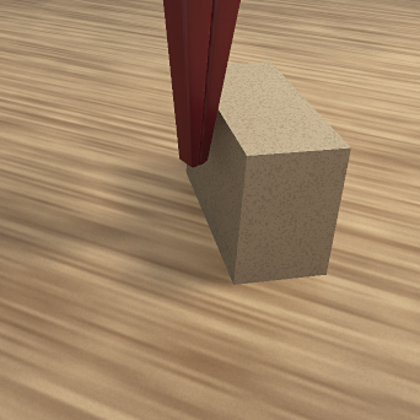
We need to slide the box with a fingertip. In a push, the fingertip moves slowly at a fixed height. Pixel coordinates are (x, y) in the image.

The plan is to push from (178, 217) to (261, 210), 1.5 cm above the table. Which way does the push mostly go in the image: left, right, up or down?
right

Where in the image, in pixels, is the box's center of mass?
(253, 162)

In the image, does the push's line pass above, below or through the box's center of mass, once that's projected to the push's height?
Below it

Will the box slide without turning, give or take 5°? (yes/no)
no
